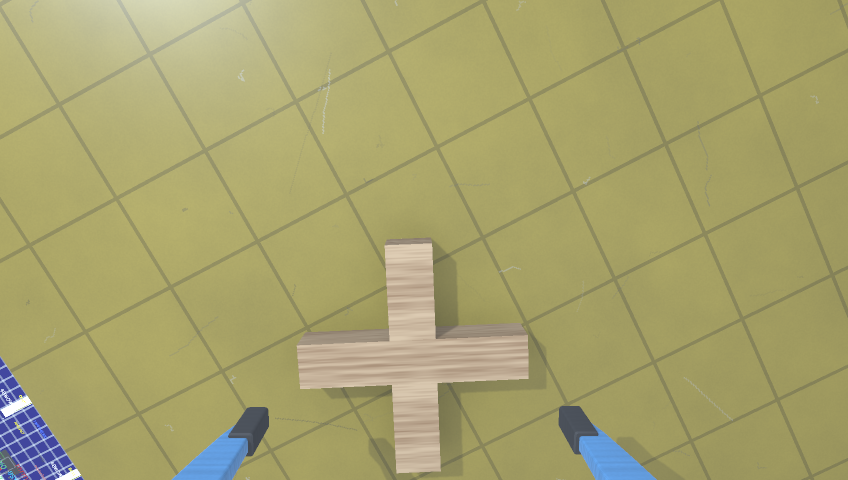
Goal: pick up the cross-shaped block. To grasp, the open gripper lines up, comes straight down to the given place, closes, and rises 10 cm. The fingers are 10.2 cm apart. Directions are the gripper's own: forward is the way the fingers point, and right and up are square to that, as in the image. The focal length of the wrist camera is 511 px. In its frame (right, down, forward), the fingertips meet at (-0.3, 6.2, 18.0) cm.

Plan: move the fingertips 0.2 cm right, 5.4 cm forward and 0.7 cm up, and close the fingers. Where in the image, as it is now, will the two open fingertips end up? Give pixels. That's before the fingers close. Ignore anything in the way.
(305, 344) and (529, 343)

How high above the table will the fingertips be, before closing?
0.4 cm

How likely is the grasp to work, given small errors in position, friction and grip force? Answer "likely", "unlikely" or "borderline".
borderline

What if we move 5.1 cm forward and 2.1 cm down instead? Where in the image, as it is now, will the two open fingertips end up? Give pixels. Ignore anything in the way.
(302, 405) and (525, 404)

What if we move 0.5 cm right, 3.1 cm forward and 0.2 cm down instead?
(304, 384) and (550, 383)

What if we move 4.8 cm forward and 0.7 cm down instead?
(300, 379) and (528, 378)

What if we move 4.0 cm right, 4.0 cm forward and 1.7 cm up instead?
(389, 333) and (627, 333)
